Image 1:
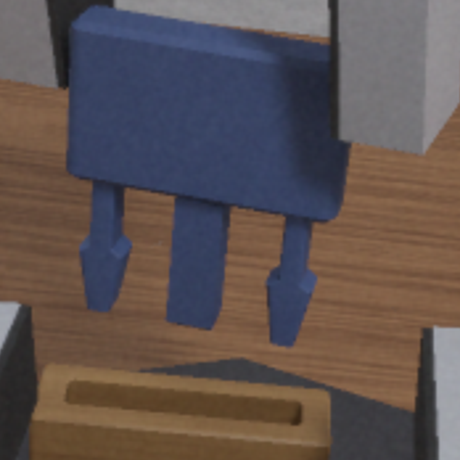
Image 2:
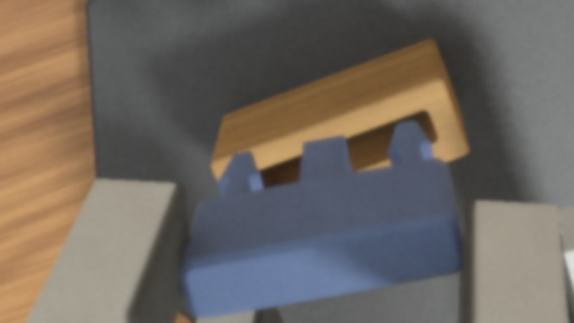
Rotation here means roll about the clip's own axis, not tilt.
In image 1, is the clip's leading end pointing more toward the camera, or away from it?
away
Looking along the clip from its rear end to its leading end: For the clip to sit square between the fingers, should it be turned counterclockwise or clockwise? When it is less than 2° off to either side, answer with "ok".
clockwise
